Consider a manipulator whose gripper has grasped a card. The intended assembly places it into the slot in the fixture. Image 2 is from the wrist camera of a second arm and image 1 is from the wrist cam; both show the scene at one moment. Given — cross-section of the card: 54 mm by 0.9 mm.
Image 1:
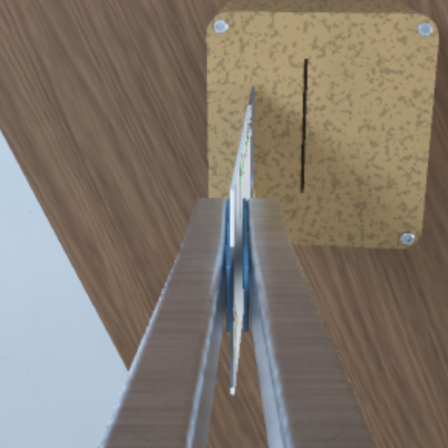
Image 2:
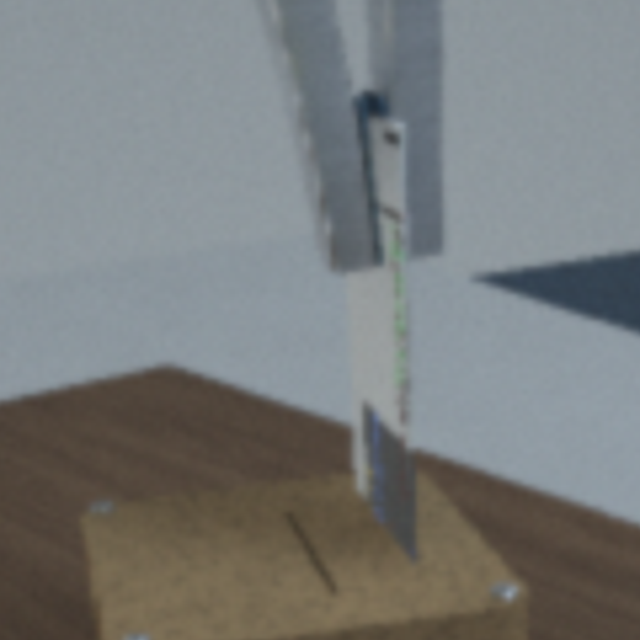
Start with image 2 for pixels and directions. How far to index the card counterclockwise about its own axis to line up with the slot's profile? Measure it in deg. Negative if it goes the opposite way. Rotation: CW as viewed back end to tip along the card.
0

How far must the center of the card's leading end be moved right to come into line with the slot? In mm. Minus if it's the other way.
-17.1

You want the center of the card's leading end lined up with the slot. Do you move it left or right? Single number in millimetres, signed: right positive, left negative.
-17.1

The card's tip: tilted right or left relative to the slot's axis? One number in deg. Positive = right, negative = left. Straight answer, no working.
0

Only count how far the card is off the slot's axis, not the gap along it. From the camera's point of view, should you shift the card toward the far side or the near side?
The near side

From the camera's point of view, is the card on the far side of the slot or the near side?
The far side

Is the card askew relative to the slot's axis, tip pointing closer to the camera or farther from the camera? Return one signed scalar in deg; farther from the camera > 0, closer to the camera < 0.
0
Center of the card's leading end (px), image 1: [253, 151]
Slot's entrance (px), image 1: [303, 128]
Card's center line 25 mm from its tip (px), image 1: [249, 180]
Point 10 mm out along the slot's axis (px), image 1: [305, 137]
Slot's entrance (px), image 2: [310, 550]
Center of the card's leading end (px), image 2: [385, 524]
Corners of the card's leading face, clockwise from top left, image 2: [358, 490], [361, 489], [416, 562], [411, 562]
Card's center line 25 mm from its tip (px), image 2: [380, 415]
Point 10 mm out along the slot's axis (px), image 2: [307, 507]
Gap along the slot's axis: 0.2 mm
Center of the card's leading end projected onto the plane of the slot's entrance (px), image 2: [385, 524]
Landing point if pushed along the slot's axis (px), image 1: [253, 151]
